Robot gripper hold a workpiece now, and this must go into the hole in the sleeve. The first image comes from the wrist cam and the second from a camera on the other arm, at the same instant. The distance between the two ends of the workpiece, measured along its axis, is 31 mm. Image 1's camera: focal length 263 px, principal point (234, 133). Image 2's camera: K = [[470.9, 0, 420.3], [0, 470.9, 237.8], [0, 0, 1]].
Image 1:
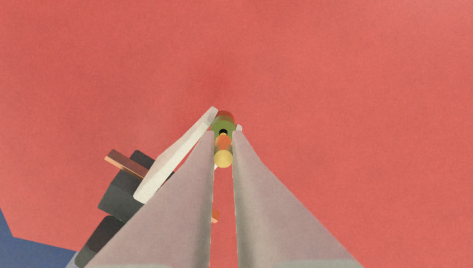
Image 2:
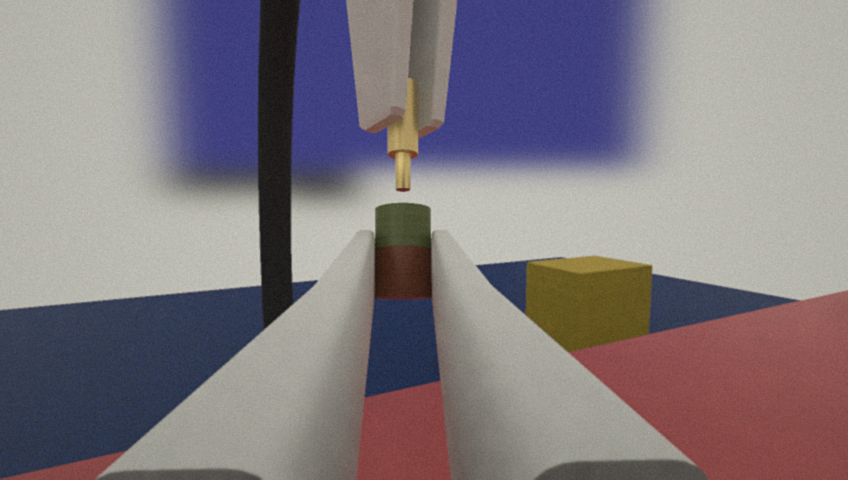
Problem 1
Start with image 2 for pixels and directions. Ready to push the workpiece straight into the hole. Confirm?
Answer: Yes. It's lined up and straight, so push it straight in.
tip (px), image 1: (223, 136)
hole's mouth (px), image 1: (223, 133)
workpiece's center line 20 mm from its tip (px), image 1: (223, 149)
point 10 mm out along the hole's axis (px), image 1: (223, 138)
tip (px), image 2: (402, 189)
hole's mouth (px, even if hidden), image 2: (402, 209)
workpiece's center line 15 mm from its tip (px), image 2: (402, 137)
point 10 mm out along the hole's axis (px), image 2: (402, 174)
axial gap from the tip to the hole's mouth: 5.5 mm
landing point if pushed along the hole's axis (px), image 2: (402, 209)
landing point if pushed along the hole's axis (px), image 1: (223, 133)
